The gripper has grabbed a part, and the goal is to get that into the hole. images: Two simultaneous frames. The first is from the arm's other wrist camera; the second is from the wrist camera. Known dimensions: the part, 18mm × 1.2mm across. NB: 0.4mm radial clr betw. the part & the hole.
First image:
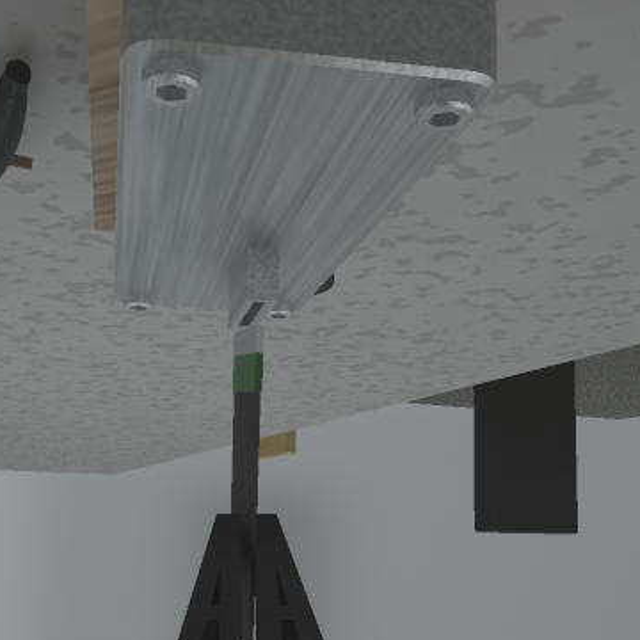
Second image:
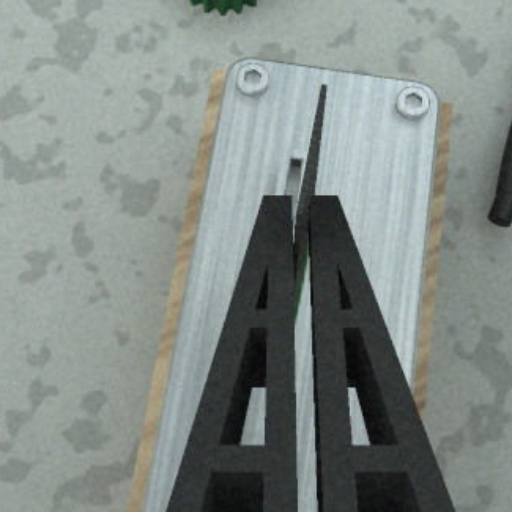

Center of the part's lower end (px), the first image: (248, 329)
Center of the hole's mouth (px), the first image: (251, 315)
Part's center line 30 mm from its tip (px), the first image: (243, 514)
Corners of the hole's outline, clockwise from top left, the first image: (255, 302), (266, 303), (247, 327), (238, 327)
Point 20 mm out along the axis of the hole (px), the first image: (249, 423)
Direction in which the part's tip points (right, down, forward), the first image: [0.03, -1.00, -0.07]
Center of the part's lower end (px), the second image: (295, 308)
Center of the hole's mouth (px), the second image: (288, 209)
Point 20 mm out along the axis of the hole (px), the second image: (292, 168)
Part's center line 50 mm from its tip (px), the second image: (312, 147)
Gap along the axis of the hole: 7 mm
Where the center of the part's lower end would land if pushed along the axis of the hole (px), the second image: (294, 318)
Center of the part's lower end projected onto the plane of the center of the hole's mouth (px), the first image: (249, 286)

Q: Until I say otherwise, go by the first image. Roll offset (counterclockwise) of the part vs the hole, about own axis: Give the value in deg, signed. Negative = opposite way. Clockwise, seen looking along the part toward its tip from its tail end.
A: -2.1

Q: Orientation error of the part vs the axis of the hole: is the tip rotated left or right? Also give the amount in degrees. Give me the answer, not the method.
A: Right, 0.6 degrees

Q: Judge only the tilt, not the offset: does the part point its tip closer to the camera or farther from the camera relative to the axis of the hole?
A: Closer

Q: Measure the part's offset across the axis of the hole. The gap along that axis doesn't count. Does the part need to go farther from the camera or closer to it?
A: Farther from the camera, by 19 mm.

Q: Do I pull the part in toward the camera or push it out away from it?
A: Push it out away from the camera, 19 mm.

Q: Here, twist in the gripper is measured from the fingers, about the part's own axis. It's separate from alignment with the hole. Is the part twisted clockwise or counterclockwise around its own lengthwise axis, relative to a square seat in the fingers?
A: Clockwise
